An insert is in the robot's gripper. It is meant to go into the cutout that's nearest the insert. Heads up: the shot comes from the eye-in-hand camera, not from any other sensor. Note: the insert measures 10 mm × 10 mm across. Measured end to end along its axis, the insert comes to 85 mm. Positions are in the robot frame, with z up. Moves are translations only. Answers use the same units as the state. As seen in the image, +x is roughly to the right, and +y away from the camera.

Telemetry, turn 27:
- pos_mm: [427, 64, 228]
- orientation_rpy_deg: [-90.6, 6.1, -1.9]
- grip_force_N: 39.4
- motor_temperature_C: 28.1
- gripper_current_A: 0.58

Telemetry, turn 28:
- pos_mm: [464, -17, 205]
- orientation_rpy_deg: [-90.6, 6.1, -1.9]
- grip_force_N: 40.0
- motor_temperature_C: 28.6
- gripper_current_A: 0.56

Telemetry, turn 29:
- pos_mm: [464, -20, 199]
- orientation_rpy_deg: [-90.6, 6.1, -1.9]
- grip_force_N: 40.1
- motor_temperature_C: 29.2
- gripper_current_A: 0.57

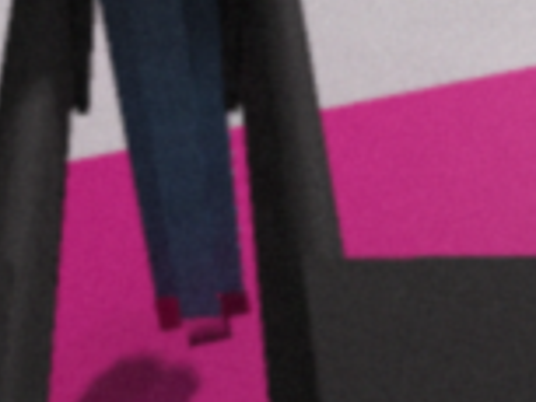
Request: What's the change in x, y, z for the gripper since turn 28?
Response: [0, -3, -6]
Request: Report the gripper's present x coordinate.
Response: 464 mm
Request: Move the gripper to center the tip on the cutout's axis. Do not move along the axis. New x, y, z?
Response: [464, -20, 199]
